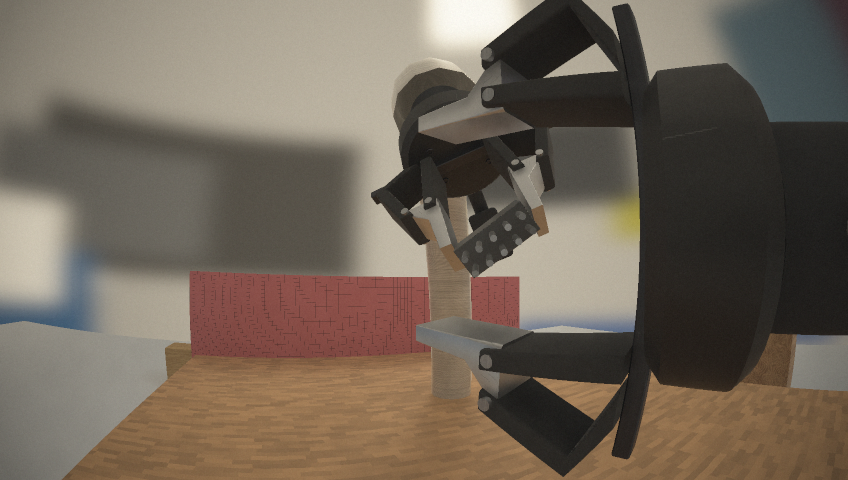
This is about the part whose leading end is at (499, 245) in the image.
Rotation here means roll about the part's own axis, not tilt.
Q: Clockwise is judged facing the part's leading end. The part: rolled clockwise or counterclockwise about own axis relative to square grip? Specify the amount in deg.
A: counterclockwise, 14 degrees
